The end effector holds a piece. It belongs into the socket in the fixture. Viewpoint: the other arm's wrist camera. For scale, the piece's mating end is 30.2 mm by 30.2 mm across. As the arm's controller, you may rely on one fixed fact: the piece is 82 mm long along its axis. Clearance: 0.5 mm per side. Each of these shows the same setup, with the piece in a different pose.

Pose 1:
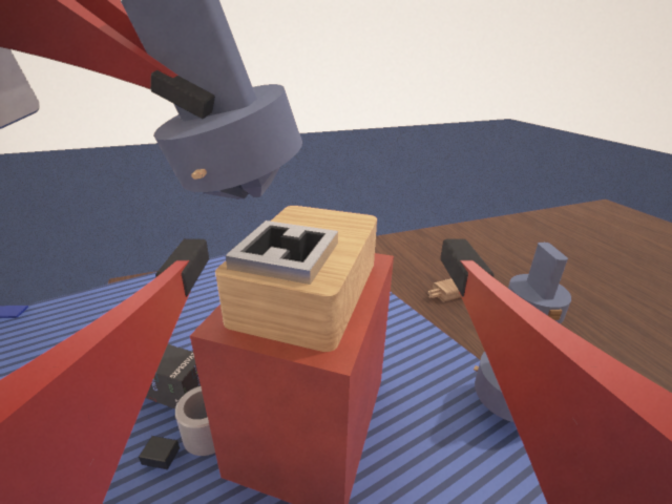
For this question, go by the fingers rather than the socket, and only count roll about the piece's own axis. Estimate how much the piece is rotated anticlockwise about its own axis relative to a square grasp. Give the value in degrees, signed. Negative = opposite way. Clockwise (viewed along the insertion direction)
0
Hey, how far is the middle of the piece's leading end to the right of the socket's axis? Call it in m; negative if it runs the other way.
-0.013
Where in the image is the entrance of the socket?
(285,242)
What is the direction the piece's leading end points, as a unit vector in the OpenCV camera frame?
[0.28, 0.76, 0.58]

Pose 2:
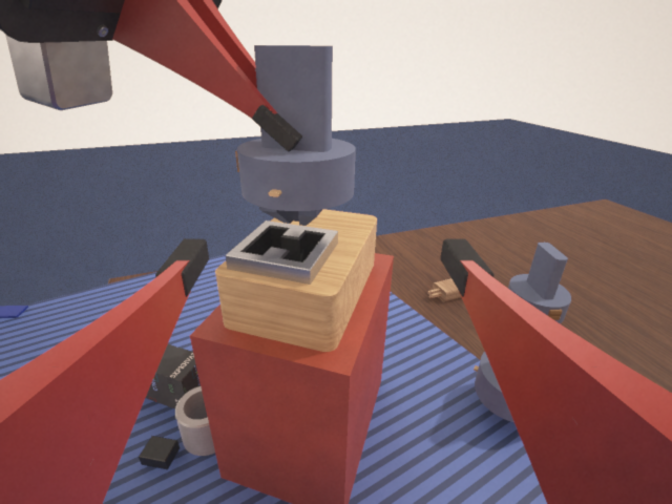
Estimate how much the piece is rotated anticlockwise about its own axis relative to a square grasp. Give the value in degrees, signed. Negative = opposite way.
0
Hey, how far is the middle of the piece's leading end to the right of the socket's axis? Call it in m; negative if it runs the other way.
0.008
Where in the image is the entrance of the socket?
(285,242)
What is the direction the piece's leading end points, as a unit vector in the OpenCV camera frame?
[0.00, 0.88, 0.48]

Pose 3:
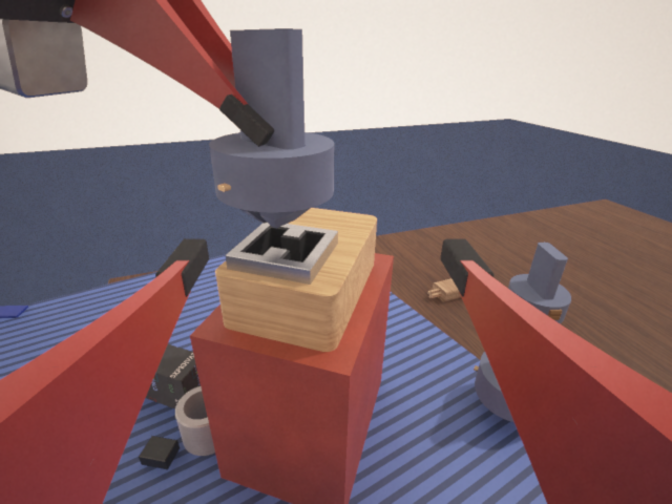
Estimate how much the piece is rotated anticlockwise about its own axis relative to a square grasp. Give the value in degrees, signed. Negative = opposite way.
-22
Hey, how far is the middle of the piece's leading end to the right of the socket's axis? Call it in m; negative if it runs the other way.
-0.003
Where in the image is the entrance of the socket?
(285,242)
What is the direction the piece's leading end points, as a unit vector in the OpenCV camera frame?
[0.00, 0.88, 0.48]

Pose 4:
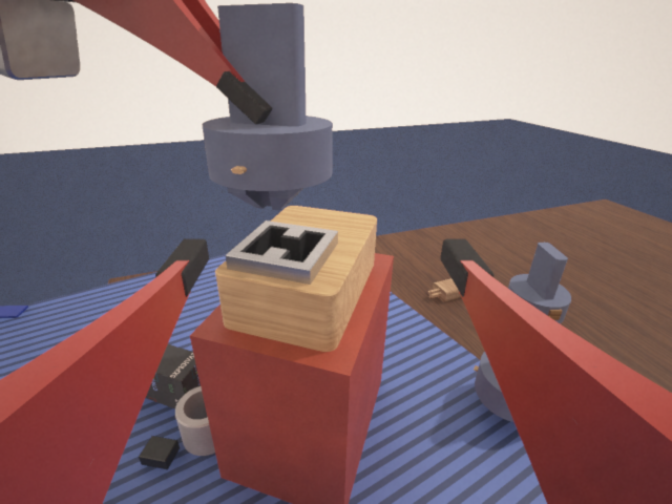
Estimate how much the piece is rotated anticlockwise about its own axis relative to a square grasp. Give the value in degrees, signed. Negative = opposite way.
0
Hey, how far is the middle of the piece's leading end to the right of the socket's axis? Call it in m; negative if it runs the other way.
-0.005
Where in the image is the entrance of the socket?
(285,242)
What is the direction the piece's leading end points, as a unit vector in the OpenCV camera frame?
[0.00, 0.88, 0.47]

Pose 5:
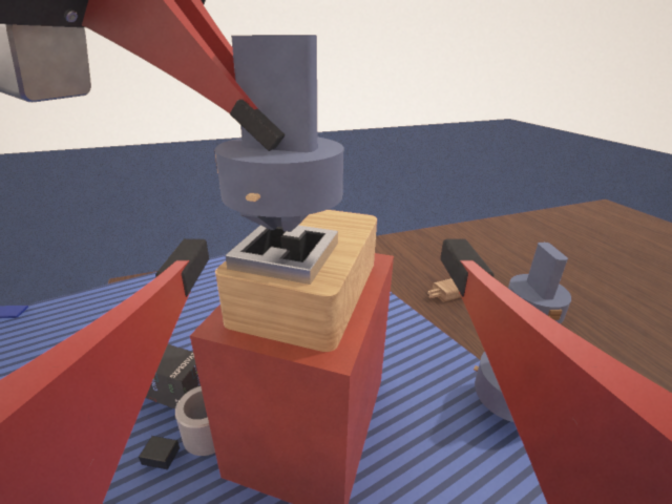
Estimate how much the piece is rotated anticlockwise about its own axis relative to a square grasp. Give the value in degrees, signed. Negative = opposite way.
0
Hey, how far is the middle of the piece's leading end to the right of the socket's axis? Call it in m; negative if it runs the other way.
0.000
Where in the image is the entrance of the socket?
(285,242)
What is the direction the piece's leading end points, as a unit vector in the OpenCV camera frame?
[0.00, 0.88, 0.48]

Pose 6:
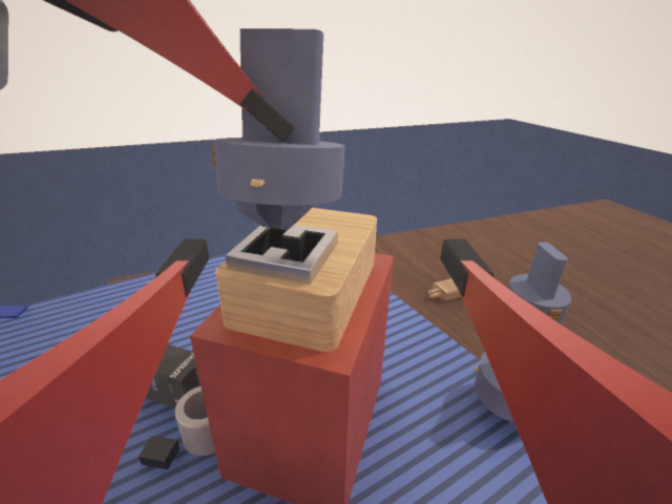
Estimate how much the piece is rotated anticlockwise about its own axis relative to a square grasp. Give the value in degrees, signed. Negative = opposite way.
-18
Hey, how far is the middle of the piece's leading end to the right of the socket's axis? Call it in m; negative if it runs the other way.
-0.002
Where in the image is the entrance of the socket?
(285,242)
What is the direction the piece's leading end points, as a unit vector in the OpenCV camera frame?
[-0.05, 0.94, 0.34]
